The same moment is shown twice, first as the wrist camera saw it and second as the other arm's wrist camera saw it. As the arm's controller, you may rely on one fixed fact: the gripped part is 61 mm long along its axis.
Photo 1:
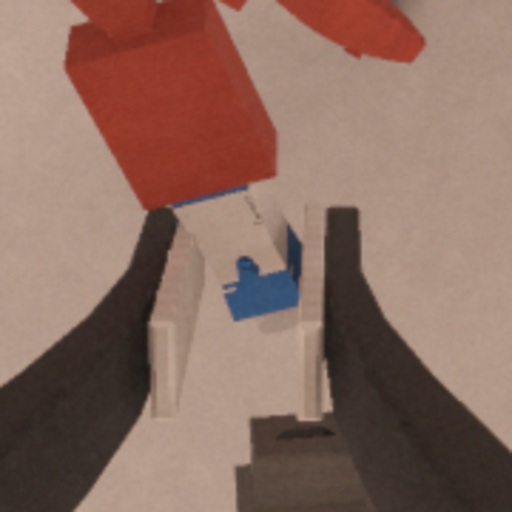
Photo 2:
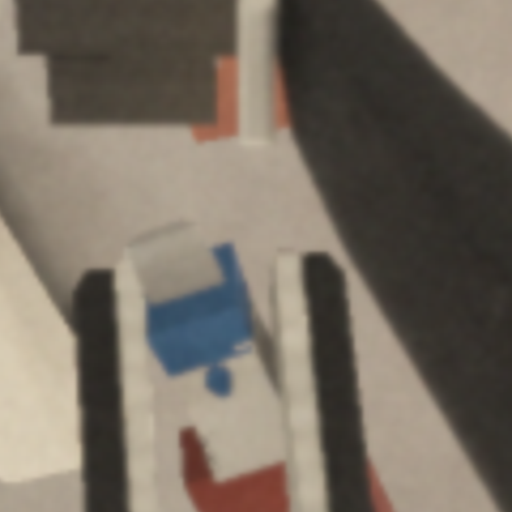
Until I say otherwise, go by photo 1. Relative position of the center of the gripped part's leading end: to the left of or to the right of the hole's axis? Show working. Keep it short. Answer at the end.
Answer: Leading end at (291, 324), hole at (305, 432)
Gap along the axis ≈ 13.7 mm
Pushed straight in, it lands at (292, 432)
Its miss has a component of 13.2 px to the left
Scale that way ≈ 10.21 px/mm
Offset = 13.2 / 10.21 = 1.3 mm
Final answer: Left

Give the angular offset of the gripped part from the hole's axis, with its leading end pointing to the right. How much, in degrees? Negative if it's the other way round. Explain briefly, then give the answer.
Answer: Leading end at (291, 324)
30 mm back along its center line: (170, 94)
If it were straight, that would be at (287, 50)
The difference has a component of 116.3 px to the left
At about 11.96 px/mm, that's 116.3 / 11.96 = 9.7 mm
Its rear end leans asin(9.7 / 30) = 19° that way, so its leading end points to the right
Final answer: 19

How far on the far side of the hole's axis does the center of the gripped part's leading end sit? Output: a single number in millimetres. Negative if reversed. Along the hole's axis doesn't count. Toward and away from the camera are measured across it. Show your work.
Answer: Photo 1: leading end at (291, 324), hole at (305, 432)
Photo 2: leading end at (159, 232), hole at (135, 94)
Let g be the gap along the axis, d the offset away from photo 1's camera, and s the offset to the right in photo 1
s ≈ -1.3 mm
In photo 1 it looks 10.0 mm out along the axis: 0.72 g + 0.69 d = 10.0
In photo 2 it looks 9.4 mm out along the axis: 0.69 g - 0.72 d + 0.01 s = 9.4
Solving: g = 13.8 mm, d = 0.1 mm
Final answer: 0.1

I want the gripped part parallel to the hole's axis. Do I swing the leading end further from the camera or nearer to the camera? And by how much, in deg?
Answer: 8 degrees nearer
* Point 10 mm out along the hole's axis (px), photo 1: (305, 354)
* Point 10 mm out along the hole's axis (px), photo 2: (139, 198)
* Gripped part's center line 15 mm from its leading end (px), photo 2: (233, 380)
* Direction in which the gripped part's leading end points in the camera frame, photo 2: [-0.33, -0.81, -0.49]
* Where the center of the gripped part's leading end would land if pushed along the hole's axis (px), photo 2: (155, 92)

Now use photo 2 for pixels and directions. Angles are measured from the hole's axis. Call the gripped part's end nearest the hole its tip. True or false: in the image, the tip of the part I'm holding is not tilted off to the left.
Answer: False

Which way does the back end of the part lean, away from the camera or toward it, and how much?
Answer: Toward the camera, 7 degrees.

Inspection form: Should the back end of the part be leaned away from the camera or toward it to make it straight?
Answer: The back end should be leaned 7° away from the camera.
